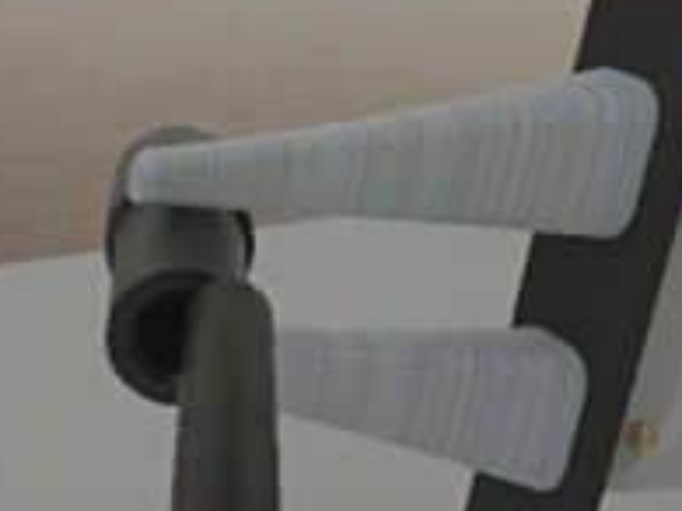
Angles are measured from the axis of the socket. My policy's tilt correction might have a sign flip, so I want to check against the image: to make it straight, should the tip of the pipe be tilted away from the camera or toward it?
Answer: The tip should be tilted away from the camera.
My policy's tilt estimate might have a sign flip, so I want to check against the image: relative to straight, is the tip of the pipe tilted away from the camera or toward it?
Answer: The tip is tilted toward the camera.
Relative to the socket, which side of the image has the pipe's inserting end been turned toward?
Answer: Right
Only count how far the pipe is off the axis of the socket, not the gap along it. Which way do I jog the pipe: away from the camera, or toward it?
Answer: away
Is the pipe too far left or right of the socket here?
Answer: right
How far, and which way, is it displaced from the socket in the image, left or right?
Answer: 5 mm right
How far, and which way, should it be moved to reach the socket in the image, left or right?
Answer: 5 mm left
